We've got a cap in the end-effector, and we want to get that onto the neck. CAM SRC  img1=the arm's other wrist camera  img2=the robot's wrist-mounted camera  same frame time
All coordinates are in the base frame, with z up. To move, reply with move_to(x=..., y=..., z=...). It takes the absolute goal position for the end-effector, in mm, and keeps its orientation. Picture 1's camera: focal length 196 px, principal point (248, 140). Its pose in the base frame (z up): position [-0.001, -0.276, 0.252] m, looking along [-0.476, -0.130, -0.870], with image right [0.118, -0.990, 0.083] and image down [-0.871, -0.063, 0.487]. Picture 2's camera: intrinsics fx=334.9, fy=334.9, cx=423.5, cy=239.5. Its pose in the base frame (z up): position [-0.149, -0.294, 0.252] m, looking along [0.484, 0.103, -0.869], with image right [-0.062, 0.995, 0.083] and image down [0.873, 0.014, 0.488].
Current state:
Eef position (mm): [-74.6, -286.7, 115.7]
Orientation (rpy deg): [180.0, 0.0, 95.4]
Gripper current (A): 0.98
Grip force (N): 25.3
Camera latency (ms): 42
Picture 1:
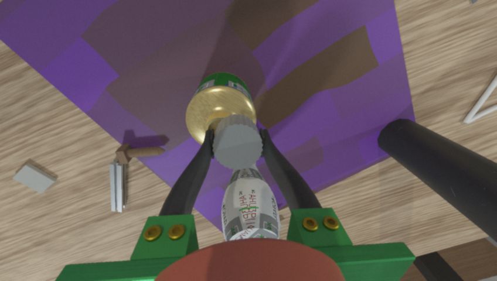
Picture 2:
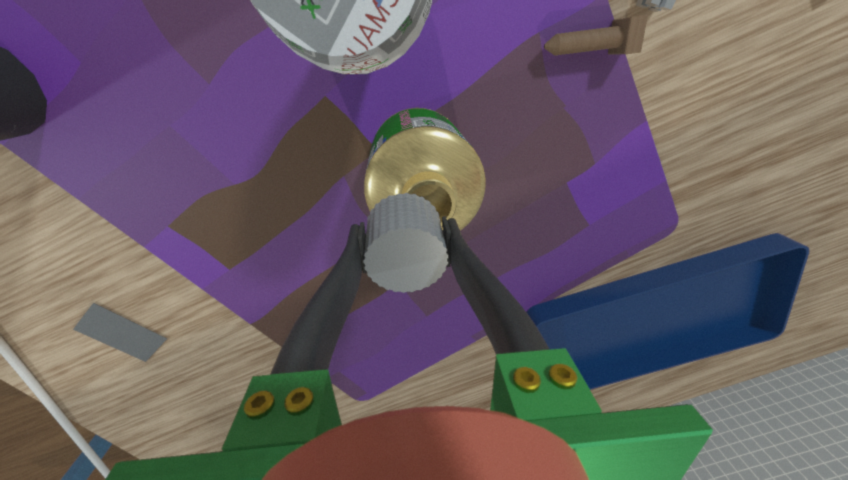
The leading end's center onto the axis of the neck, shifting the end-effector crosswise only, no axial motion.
move_to(x=-79.5, y=-273.3, z=115.7)

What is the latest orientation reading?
[180.0, 0.0, 95.4]
